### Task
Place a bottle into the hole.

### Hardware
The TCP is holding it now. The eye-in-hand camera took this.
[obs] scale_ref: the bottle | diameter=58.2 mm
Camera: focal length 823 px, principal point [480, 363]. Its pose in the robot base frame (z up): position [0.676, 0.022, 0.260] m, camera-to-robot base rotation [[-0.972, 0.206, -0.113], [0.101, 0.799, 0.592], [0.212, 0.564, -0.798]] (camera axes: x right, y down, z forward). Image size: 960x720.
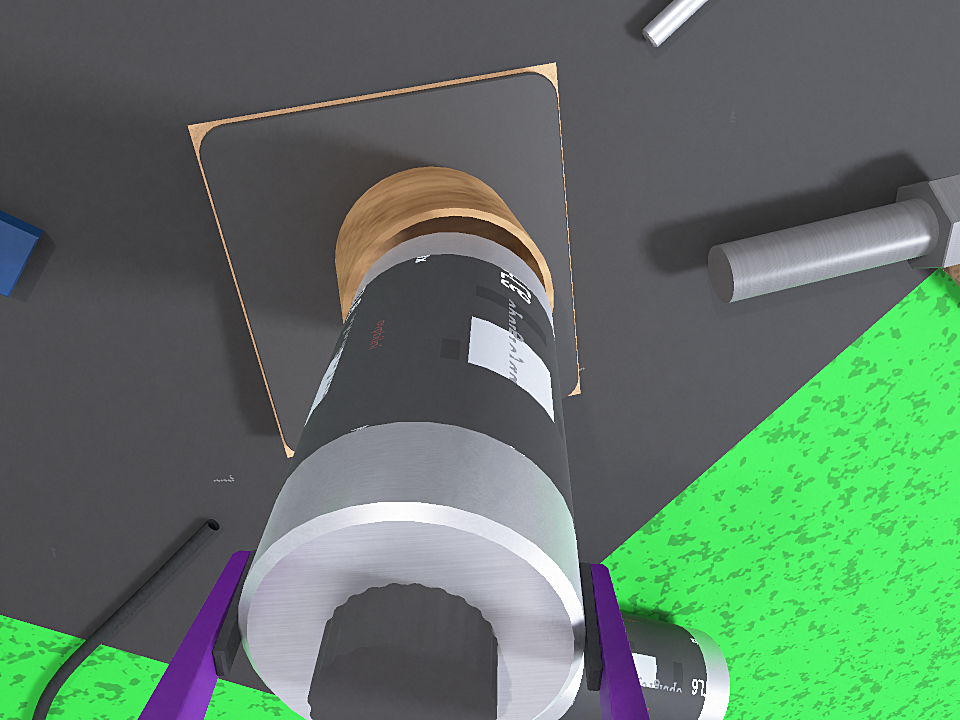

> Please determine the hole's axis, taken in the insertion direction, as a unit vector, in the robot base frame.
[0.00, 0.11, -0.99]
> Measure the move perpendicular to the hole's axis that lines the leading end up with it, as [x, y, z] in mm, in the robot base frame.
[-0.9, -0.5, -0.1]
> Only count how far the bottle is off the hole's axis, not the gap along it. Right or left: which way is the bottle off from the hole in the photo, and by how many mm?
Left, 0.9 mm
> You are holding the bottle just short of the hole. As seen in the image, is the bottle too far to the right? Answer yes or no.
No
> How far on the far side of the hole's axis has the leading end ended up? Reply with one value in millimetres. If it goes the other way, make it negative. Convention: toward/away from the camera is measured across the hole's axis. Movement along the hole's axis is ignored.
0.3
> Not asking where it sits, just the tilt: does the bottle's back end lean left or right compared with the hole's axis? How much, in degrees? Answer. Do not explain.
left, 13°
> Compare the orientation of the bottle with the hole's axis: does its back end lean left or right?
left
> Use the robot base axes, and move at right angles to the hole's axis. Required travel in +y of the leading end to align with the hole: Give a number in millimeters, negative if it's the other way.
-0.5
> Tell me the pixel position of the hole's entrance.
[450, 311]
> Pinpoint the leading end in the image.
[452, 324]
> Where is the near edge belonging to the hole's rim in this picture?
[415, 223]
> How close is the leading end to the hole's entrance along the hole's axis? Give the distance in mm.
7.6 mm
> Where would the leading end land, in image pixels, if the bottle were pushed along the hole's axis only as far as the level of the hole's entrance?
[448, 313]
